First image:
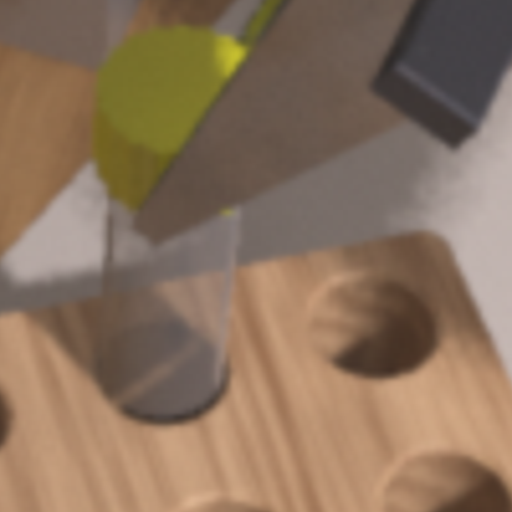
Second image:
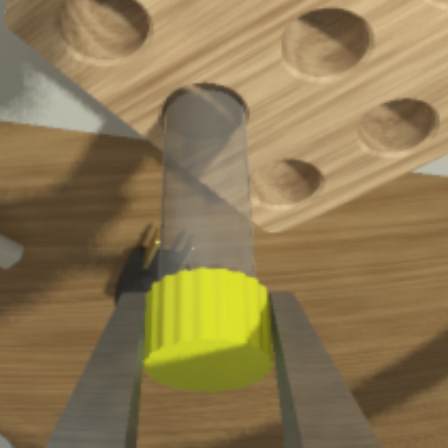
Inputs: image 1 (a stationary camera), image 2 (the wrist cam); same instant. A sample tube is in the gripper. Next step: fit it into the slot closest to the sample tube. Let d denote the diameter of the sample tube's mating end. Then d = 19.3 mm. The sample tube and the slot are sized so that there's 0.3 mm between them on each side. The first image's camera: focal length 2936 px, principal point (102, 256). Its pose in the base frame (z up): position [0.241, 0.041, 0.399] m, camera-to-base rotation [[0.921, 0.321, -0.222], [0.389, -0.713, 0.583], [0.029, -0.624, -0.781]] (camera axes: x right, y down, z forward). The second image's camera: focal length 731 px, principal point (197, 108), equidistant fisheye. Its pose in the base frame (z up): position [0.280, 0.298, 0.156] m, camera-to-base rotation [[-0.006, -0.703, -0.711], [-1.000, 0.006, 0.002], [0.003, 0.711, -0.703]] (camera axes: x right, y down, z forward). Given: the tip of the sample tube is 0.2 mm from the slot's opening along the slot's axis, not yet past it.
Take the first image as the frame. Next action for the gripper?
It's lined up and straight, so guide it straight in.
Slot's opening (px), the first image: (161, 368)
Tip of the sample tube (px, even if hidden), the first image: (160, 369)
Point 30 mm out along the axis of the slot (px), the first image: (170, 247)
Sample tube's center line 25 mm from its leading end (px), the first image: (168, 269)
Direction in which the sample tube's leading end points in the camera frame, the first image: [-0.03, 0.62, 0.78]
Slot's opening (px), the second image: (203, 115)
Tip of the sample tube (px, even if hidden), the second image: (204, 116)
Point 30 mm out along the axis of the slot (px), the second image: (204, 217)
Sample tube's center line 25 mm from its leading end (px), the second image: (206, 199)
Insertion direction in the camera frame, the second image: [0.00, -0.71, 0.70]
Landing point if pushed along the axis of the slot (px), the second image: (204, 115)
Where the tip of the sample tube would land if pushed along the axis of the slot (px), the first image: (160, 370)
